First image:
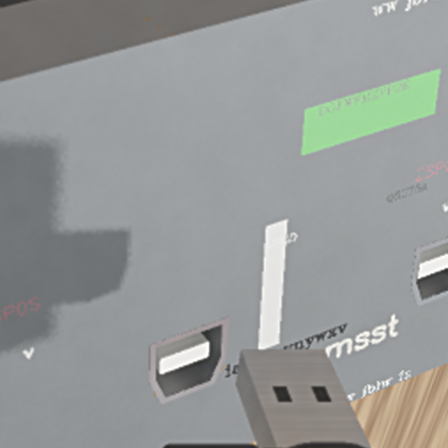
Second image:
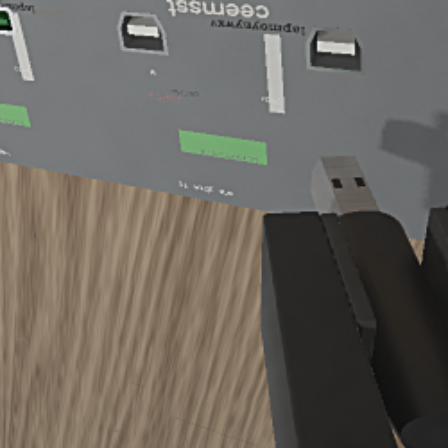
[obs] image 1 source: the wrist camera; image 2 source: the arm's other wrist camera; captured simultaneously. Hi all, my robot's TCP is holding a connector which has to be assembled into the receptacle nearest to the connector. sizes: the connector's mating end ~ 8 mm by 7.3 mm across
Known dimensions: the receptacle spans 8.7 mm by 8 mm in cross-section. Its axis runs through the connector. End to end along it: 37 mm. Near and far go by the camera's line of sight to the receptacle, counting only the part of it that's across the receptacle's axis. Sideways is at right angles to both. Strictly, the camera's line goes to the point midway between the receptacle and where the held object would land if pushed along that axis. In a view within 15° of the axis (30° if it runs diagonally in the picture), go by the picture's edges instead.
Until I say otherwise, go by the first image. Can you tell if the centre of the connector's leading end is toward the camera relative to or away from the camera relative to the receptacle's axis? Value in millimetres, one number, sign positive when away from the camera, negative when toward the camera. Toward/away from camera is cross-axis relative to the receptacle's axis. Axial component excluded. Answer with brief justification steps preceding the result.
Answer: The first image: tip at (277, 376), receptacle at (188, 362)
The second image: tip at (335, 172), receptacle at (335, 50)
Let g be the gap along the axis, d the offset away from the first image's camera, and s the offset to the right in the first image
s ≈ 6.0 mm
In the first image it looks 6.0 mm out along the axis: 0.81 g + 0.59 d - 0.02 s = 6.0
In the second image it looks 19.5 mm out along the axis: 0.59 g - 0.64 d + 0.5 s = 19.5
Solving: g = 15.8 mm, d = -11.3 mm
Answer: -11.3
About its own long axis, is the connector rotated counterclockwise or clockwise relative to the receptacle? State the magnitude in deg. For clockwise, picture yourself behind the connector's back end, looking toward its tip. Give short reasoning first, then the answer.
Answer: Across its tip, its midline runs from (235, 376) to (318, 376)
Matched to the receptacle, that would run from (235, 379) to (319, 374)
So it's rolled about 4° clockwise
Answer: clockwise, 4 degrees
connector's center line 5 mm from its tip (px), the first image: (293, 418)
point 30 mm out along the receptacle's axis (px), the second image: (320, 178)
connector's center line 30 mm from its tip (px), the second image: (411, 363)
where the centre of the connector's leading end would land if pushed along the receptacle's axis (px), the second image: (341, 107)
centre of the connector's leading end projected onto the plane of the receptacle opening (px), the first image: (184, 276)
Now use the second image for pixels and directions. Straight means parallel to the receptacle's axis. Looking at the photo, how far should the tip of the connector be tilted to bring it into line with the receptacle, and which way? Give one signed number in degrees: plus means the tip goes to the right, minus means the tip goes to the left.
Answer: 21°
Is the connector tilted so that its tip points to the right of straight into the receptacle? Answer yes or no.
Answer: no
